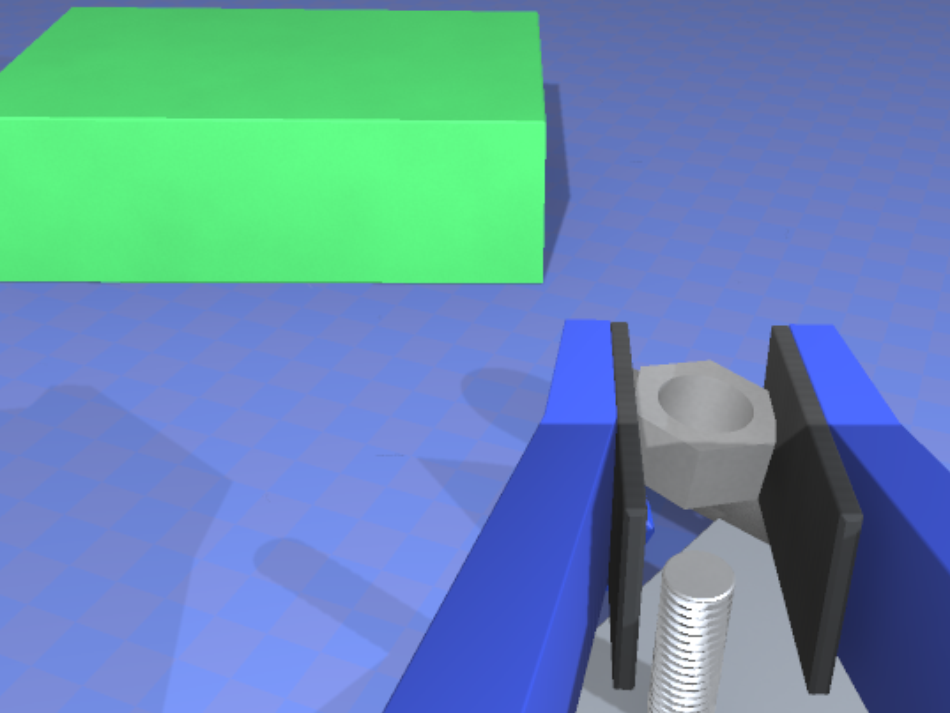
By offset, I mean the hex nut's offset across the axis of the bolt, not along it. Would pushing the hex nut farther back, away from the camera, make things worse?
No

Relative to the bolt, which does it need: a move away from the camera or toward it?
away

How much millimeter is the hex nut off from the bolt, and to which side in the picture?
2.9 mm to the left

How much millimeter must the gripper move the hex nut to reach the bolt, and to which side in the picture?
2.9 mm to the right

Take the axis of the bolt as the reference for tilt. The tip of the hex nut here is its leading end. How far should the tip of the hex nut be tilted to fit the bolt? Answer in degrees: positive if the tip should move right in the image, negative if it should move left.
+6°

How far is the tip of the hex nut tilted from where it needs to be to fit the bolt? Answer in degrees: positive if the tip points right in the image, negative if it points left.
-6°

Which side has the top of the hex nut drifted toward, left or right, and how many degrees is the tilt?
Right, 6°
